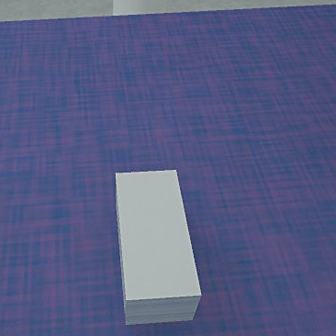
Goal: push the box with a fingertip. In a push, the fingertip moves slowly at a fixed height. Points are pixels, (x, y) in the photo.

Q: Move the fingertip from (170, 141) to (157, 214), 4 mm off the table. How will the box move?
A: It slides along with almost no turn.
